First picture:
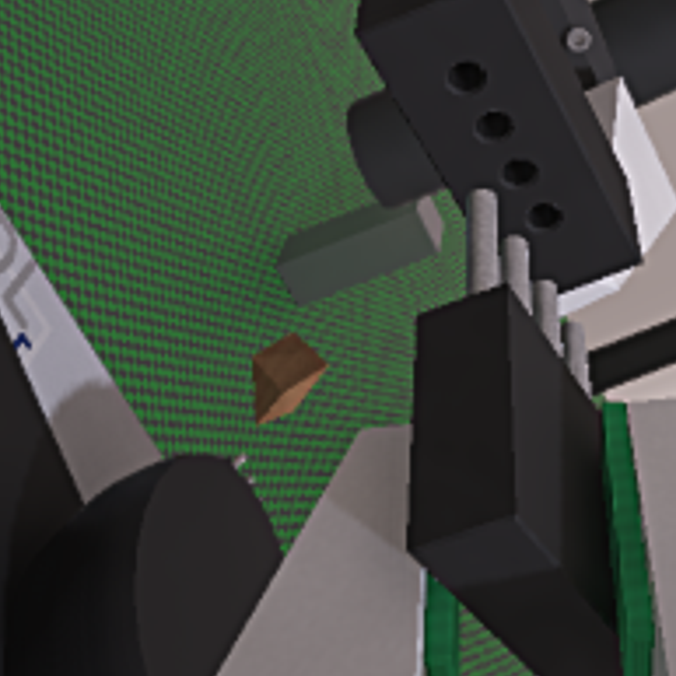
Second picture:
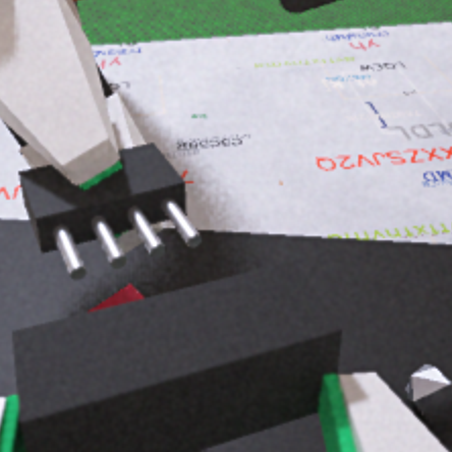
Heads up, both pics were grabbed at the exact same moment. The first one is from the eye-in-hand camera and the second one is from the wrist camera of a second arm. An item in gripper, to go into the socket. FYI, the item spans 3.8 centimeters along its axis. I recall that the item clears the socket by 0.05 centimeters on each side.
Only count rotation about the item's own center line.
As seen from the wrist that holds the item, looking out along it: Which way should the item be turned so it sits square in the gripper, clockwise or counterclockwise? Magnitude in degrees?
clockwise, 22.0°
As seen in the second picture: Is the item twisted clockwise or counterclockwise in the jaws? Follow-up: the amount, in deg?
clockwise, 22.0°
